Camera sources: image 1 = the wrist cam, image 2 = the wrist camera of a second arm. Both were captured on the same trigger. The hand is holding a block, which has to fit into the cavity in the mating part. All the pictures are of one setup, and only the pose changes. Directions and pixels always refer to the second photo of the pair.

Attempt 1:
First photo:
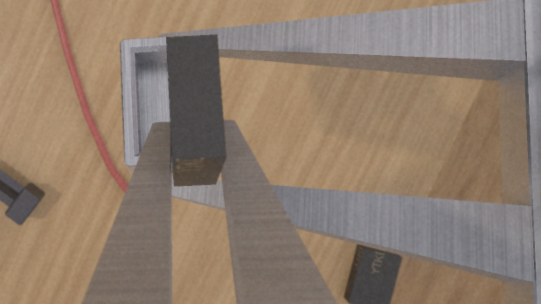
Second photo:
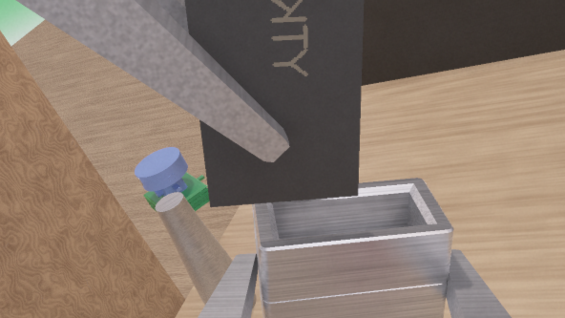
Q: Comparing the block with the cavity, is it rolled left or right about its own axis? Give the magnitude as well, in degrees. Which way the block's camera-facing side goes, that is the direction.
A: Left, 1 degree
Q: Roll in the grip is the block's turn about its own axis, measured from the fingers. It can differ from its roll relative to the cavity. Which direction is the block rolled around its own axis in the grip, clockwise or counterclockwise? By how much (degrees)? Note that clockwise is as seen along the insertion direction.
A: Counterclockwise, 1 degree
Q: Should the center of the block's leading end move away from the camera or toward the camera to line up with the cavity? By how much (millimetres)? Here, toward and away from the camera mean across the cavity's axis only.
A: Away, 8.3 mm
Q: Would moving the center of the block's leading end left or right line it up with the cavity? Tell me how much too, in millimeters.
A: Right, 11.0 mm
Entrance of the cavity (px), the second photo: (348, 209)
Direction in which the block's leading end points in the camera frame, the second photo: [0.00, 0.82, 0.57]
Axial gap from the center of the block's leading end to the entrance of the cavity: 9.2 mm

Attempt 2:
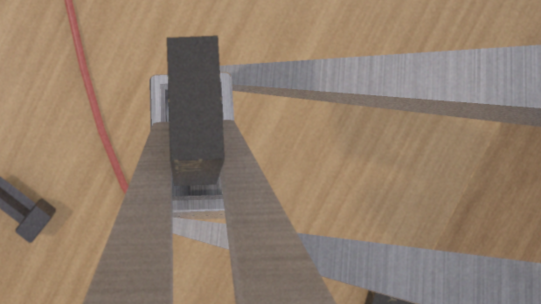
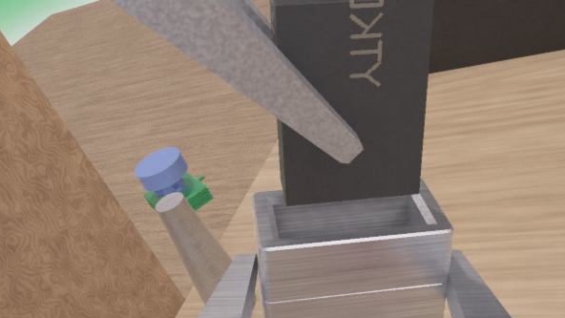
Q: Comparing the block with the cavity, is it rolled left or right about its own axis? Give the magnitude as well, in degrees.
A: 0 degrees
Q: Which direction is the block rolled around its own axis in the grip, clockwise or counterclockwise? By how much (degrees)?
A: 0 degrees
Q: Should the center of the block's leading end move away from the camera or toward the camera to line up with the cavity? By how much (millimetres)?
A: 0.0 mm
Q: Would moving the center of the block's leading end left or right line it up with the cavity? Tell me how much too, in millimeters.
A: 0.0 mm
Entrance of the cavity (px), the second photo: (348, 209)
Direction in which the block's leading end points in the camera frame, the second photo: [0.01, 0.82, 0.57]
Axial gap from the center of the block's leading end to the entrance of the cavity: 4.5 mm

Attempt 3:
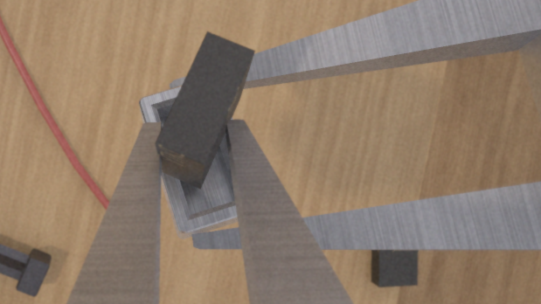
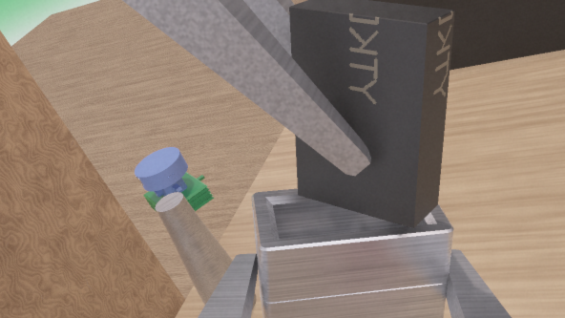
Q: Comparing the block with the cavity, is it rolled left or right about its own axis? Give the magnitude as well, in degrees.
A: Left, 42 degrees
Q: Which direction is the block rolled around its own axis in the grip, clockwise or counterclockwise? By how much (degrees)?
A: Clockwise, 26 degrees
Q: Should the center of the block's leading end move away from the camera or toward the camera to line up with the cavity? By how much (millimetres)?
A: Away, 0.8 mm
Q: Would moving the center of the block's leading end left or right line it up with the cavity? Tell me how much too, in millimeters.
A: Left, 3.2 mm
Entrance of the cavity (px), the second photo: (348, 209)
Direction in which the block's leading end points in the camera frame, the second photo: [0.02, 0.84, 0.55]
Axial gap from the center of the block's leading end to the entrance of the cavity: 2.4 mm

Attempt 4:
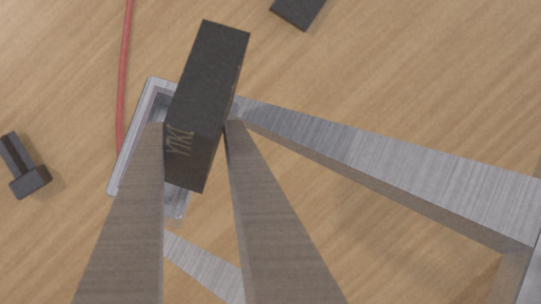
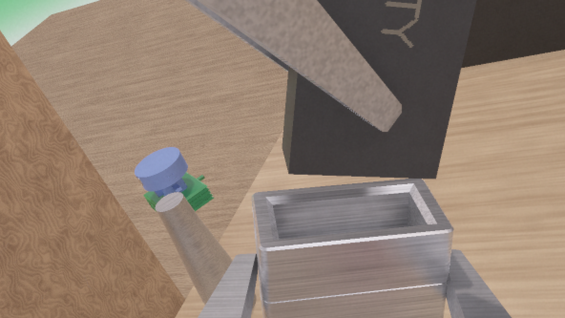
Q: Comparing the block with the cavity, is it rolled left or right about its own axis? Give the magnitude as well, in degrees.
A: 0 degrees
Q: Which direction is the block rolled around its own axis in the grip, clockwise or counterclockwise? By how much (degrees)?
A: Clockwise, 20 degrees
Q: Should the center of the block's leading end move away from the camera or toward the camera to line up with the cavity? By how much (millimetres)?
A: Away, 8.4 mm
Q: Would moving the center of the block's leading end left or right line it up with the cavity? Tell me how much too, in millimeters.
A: Left, 1.5 mm
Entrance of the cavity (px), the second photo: (348, 209)
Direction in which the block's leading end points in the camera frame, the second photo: [-0.11, 0.83, 0.54]
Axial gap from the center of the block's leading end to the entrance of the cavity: 13.2 mm

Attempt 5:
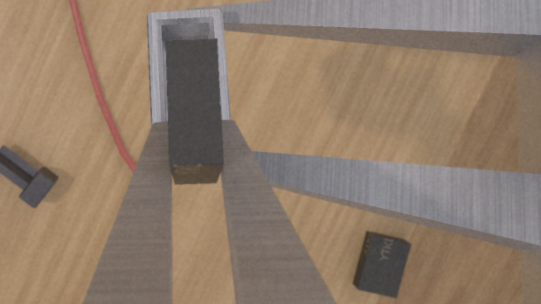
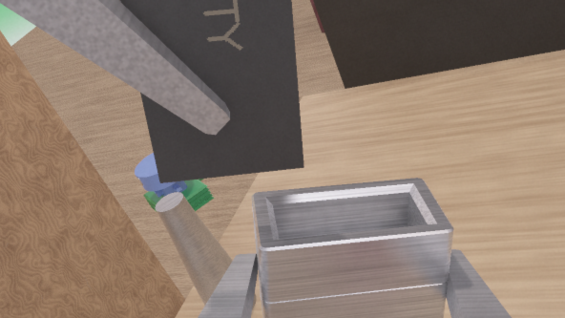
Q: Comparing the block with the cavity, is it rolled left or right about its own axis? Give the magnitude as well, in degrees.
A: Left, 1 degree
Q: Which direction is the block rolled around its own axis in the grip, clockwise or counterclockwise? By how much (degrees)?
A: 0 degrees
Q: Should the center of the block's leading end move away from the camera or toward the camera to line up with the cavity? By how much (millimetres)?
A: Away, 2.2 mm
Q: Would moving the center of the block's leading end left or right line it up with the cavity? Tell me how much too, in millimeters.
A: Right, 19.4 mm
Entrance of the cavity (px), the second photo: (348, 209)
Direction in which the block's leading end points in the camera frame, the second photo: [0.05, 0.83, 0.56]
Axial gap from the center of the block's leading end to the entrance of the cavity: 11.1 mm

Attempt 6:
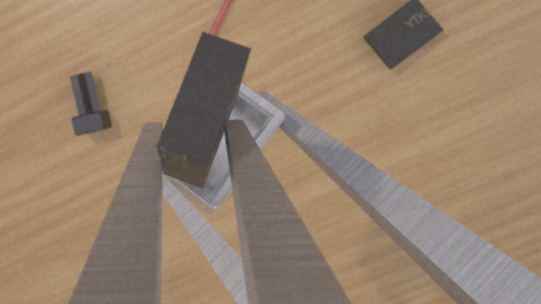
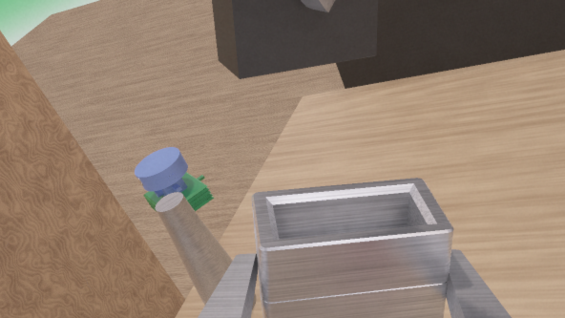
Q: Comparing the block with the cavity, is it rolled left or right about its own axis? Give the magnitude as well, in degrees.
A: Right, 17 degrees
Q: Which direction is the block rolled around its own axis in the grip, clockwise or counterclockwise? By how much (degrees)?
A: Clockwise, 23 degrees
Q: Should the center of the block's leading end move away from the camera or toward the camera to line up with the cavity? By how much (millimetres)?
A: Toward, 0.9 mm
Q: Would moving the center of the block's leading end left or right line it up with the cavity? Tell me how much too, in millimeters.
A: Right, 8.0 mm
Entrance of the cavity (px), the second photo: (348, 209)
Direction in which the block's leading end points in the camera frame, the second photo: [0.01, 0.82, 0.57]
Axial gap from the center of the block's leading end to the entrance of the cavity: 26.7 mm
